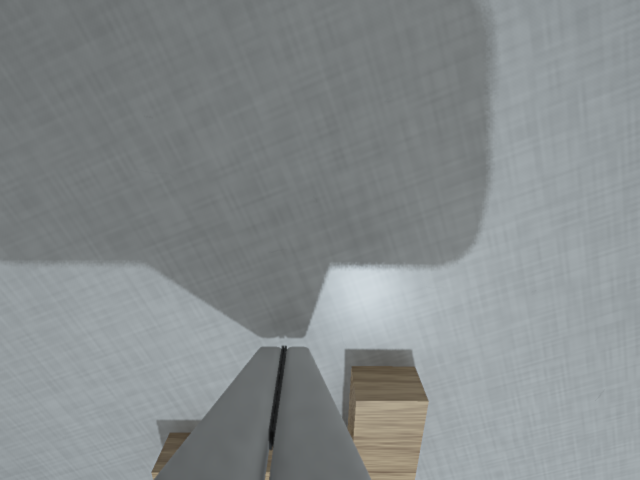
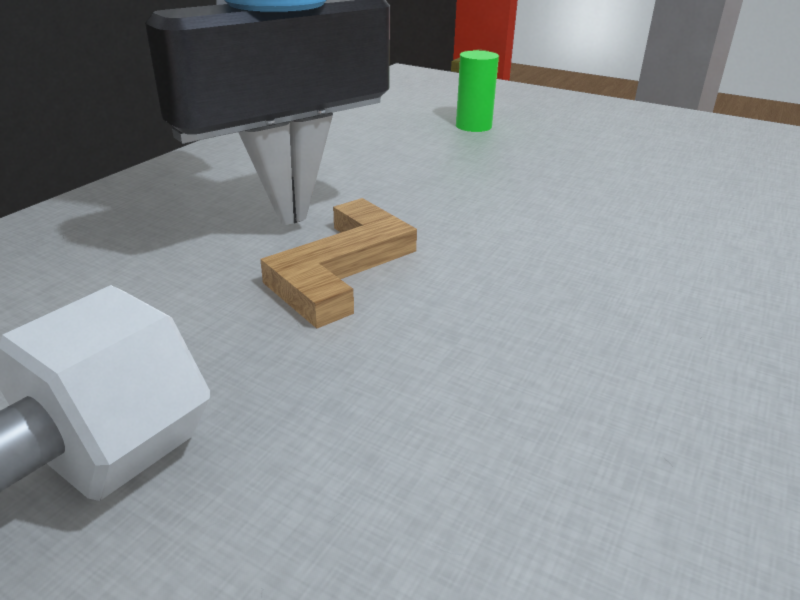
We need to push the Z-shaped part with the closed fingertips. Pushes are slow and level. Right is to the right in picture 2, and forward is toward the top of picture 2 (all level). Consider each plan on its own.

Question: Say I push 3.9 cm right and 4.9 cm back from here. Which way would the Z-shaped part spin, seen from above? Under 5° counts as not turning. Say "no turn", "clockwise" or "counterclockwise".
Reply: no turn

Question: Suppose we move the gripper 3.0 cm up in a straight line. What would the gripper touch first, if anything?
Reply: Nothing

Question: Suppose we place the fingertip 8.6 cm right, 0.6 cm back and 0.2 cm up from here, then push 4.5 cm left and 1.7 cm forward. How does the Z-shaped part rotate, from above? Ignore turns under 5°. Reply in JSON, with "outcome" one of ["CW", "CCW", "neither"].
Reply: {"outcome": "CCW"}

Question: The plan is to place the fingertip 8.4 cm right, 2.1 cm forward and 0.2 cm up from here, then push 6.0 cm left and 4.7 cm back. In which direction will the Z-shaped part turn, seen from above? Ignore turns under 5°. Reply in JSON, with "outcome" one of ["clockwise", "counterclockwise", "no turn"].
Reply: {"outcome": "counterclockwise"}

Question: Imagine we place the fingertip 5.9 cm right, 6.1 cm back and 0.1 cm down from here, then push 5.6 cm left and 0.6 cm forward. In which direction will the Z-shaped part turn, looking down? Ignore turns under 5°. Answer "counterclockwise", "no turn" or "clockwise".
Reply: clockwise

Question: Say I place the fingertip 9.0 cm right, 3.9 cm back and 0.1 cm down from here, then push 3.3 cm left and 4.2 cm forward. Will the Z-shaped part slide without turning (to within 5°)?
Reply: No.
